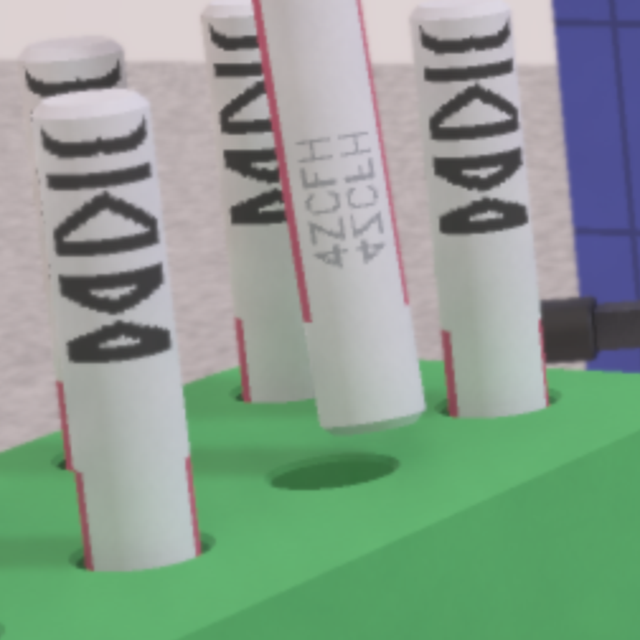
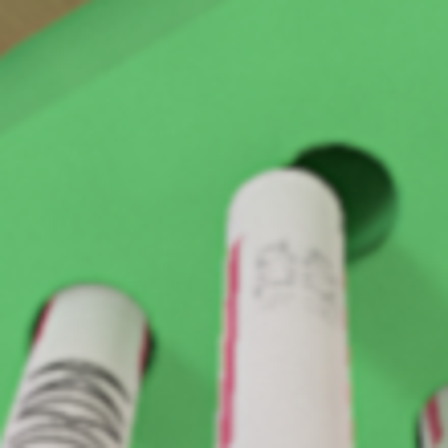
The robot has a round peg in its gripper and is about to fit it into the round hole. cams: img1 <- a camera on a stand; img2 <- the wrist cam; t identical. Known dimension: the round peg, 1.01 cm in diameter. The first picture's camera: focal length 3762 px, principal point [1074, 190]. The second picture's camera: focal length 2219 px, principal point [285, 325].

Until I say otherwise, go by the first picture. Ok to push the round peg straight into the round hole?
No. Tilt the round peg's tail end 3 deg right and 8 deg toward the camera, pivoting on its leading end. Shift the round peg 4.4 mm left and 1.7 mm toward the camera. Then slide it straight in.
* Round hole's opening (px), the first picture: [332, 471]
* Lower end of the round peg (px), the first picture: [374, 427]
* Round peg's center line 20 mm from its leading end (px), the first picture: [341, 222]
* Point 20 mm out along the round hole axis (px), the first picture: [309, 267]
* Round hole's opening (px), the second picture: [335, 206]
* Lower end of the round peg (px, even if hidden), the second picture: [284, 217]
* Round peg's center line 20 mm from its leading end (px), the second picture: [284, 315]
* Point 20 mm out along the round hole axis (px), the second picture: [341, 268]
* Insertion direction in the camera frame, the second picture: [0.00, -0.31, 0.95]
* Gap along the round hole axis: 3.3 mm
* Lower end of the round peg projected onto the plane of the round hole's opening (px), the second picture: [284, 207]
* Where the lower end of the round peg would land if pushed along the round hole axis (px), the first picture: [378, 461]
